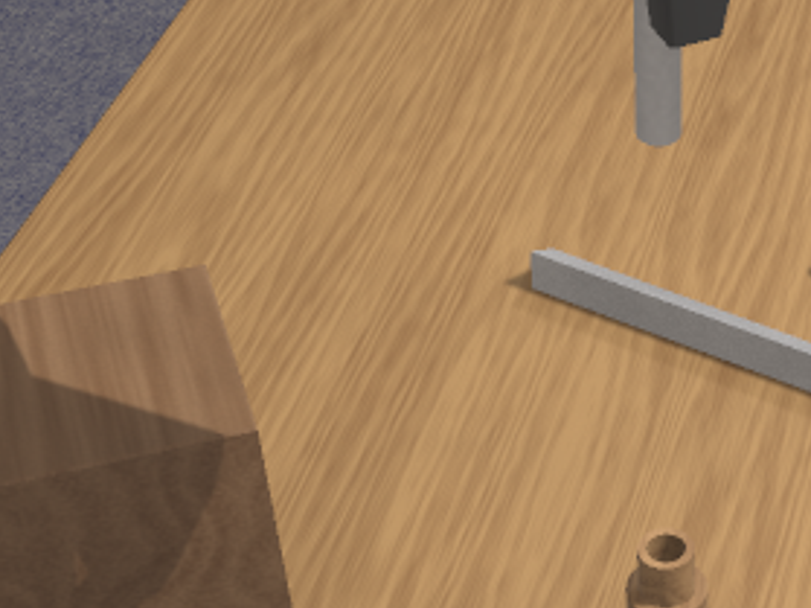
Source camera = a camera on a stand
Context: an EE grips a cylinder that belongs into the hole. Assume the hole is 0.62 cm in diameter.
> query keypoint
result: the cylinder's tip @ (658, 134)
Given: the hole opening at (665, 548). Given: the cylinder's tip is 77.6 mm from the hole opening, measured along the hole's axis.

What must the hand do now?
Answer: Shift the cylinder 1 mm further from the camera. Then push it straight in.
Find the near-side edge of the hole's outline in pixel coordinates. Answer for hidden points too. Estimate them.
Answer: (666, 562)
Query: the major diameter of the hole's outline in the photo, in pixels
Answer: 40
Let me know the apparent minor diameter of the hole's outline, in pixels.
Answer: 28
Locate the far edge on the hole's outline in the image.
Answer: (665, 534)
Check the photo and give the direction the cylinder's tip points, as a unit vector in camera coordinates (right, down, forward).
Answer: [-0.07, 0.72, 0.69]
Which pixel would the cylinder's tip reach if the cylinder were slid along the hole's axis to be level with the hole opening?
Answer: (668, 551)
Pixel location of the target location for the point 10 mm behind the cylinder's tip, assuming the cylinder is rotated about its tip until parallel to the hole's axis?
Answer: (657, 69)
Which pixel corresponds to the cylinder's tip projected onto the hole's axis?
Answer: (655, 131)
